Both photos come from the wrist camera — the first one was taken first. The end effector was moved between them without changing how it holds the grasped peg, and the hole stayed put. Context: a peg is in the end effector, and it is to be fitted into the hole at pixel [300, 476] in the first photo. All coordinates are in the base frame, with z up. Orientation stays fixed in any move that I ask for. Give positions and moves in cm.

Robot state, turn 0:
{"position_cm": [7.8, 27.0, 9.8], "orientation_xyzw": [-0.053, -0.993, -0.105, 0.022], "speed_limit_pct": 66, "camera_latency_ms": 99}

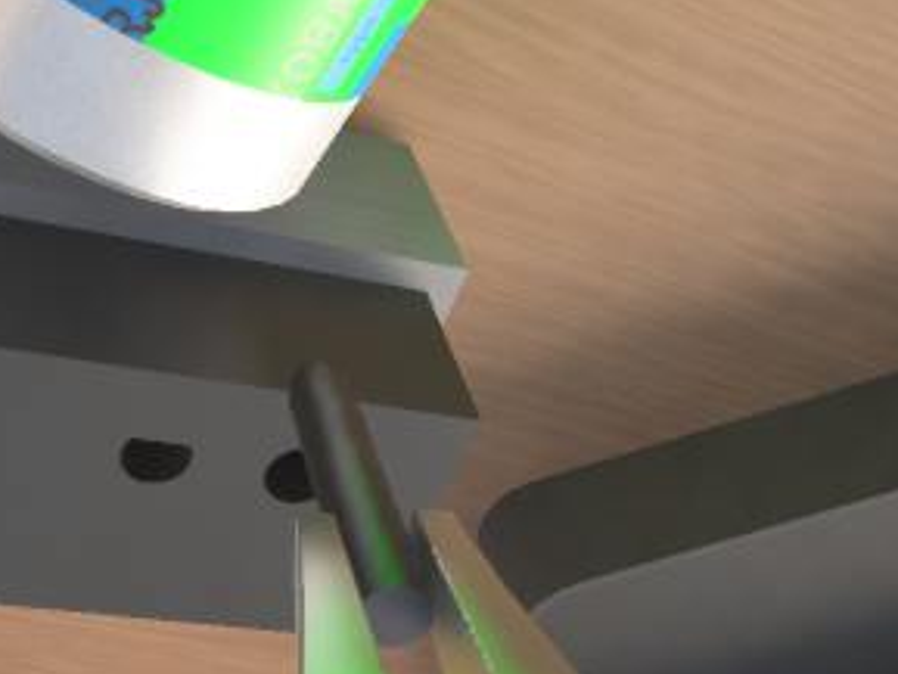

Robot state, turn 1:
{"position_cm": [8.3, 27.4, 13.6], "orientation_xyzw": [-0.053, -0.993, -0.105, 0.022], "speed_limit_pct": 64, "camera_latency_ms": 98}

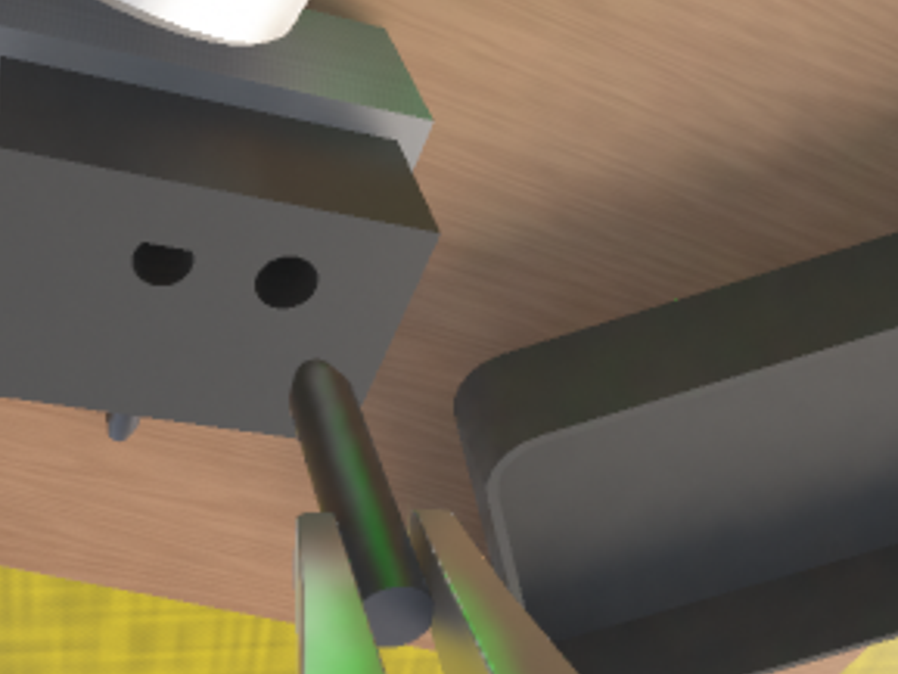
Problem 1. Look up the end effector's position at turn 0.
[7.8, 27.0, 9.8]
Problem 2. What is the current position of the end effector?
[8.3, 27.4, 13.6]
